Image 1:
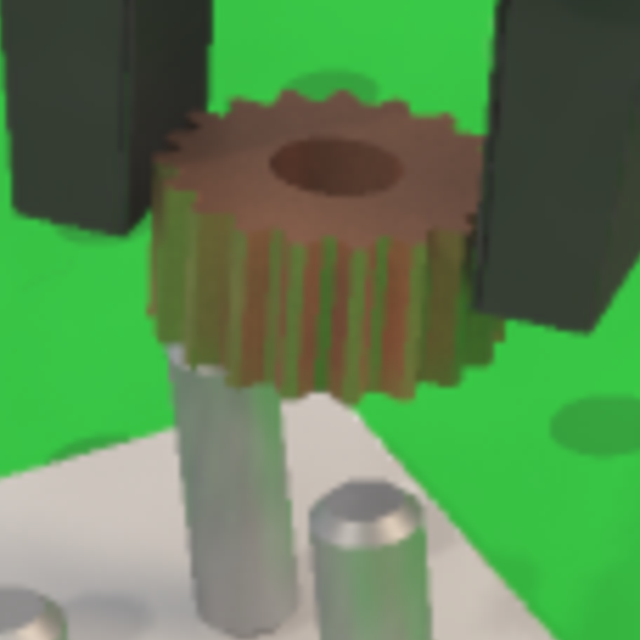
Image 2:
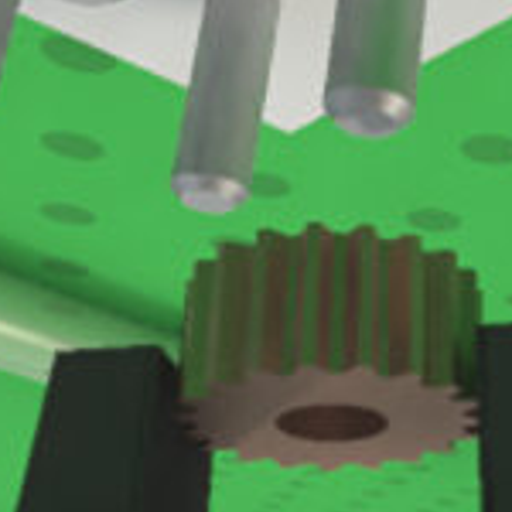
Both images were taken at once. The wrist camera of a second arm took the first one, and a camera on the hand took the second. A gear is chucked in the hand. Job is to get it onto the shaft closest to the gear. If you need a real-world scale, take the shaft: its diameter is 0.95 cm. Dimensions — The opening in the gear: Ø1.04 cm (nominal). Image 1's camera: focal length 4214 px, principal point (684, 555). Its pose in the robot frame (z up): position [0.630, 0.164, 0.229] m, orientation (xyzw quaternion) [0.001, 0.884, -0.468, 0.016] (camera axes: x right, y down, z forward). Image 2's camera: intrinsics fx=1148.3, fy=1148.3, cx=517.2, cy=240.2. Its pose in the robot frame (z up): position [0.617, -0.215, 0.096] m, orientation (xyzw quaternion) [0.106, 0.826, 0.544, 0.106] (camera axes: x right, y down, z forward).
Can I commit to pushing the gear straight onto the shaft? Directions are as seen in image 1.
Not yet. Tilt the gear's back end 8 deg left and 3 deg toward the camera, pivoting on its leading end. Move the gear 1.7 mm right and 1.0 mm away from the camera. Then slide it straight on.

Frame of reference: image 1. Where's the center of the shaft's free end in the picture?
(364, 500)

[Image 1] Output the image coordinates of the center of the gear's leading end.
(327, 319)

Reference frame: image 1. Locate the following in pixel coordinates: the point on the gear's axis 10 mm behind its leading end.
(334, 205)

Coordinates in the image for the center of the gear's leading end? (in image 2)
(337, 293)

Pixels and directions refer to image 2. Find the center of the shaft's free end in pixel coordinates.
(366, 122)

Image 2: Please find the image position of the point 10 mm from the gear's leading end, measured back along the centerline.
(333, 390)

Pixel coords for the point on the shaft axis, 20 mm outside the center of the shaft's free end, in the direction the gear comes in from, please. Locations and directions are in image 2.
(343, 308)

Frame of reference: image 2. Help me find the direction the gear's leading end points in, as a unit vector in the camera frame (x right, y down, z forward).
[-0.05, -0.88, 0.48]

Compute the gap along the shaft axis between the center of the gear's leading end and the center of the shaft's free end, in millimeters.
17.9 mm

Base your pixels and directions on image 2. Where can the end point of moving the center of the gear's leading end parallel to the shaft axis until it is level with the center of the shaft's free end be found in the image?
(357, 130)

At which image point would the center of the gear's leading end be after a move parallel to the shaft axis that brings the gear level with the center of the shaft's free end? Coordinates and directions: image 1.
(344, 509)

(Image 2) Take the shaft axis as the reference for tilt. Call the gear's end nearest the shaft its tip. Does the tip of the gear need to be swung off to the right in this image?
Yes.

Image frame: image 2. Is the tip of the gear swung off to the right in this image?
No.
